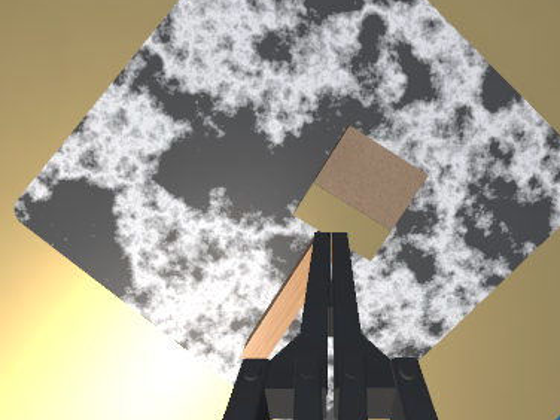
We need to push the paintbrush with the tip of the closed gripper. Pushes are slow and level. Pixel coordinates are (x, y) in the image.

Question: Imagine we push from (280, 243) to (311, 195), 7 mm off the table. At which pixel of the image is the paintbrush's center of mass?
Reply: (334, 230)

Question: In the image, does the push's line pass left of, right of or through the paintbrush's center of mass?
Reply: Left of it

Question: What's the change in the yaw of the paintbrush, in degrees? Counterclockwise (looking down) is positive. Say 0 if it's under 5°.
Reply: -14
